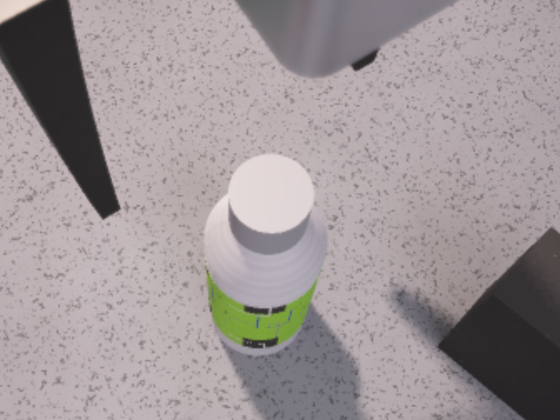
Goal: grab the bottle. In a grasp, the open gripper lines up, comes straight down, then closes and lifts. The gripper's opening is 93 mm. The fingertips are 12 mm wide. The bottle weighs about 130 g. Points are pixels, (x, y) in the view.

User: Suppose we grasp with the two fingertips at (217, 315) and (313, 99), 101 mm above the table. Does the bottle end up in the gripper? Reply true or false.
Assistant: true
